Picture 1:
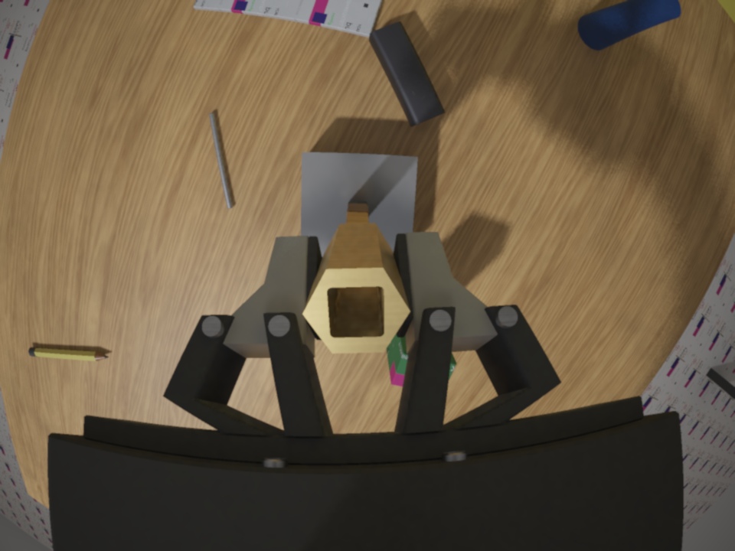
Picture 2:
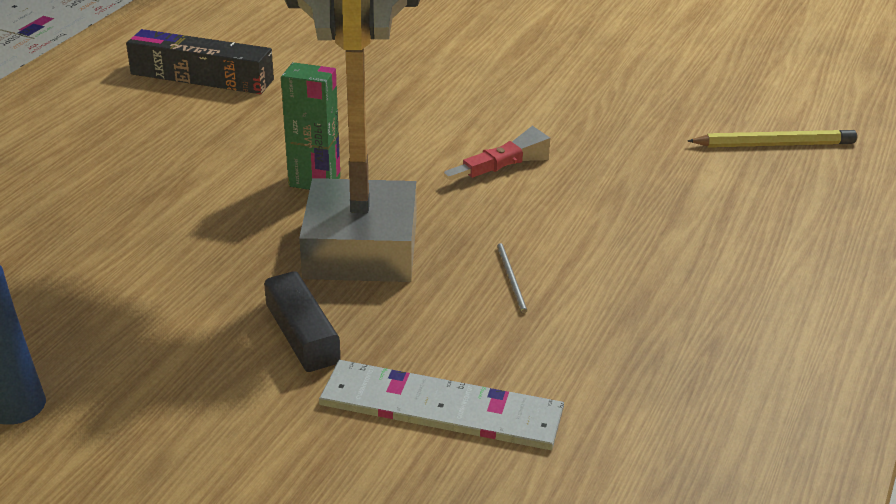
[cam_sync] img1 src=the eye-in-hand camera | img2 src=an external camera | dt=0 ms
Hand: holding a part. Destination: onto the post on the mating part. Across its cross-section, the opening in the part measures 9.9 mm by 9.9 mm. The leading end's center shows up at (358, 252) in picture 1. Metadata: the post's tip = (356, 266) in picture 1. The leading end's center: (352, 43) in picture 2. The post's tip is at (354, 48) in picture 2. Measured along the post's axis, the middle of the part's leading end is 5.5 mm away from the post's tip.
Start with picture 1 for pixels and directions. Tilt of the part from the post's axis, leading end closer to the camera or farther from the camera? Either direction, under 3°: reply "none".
none

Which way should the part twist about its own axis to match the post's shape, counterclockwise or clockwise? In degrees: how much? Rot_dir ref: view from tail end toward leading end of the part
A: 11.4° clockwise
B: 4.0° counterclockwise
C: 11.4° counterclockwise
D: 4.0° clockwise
D

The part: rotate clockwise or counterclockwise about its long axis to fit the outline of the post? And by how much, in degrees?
Clockwise, 4.0°

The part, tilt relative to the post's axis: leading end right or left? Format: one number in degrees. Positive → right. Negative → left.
0.6

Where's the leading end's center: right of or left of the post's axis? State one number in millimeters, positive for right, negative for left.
1

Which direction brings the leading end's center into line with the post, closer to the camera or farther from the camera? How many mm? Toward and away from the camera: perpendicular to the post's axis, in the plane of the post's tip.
Farther, 6 mm

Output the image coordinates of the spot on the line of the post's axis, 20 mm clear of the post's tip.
(356, 291)

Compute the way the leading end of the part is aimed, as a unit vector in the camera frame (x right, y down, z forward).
[-0.01, -0.33, 0.94]

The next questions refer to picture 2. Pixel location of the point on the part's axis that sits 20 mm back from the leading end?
(352, 9)

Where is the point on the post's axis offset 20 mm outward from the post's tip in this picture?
(353, 14)

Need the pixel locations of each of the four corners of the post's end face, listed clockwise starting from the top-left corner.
(346, 44), (364, 44), (362, 52), (345, 52)

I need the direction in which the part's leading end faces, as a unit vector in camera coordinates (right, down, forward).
[-0.03, 0.82, 0.58]

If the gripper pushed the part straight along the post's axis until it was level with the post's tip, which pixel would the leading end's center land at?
(353, 52)

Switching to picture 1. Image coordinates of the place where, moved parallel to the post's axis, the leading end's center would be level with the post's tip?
(358, 247)

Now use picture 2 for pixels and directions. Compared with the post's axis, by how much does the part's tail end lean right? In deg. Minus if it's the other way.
0.7

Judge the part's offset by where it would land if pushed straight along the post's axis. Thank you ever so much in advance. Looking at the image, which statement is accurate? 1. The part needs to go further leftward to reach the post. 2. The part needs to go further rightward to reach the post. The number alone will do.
2

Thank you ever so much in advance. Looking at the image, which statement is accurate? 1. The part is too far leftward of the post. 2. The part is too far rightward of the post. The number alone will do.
1
